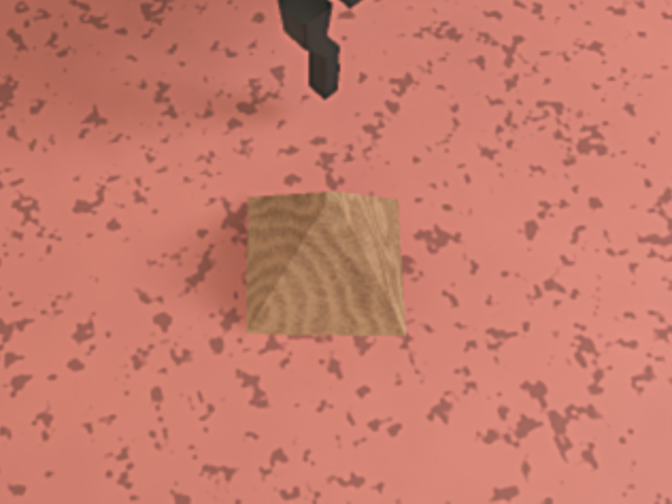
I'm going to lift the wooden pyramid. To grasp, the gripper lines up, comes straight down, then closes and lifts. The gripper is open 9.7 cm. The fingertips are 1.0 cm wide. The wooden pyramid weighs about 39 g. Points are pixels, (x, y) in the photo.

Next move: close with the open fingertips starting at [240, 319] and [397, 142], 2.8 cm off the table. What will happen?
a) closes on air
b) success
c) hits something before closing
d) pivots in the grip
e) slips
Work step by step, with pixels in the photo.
Way in: clear.
The fingers overlap it by 2.2 cm from their tips.
They meet a corner or a slope.
That's too steep for friction to hold.
Answer: e
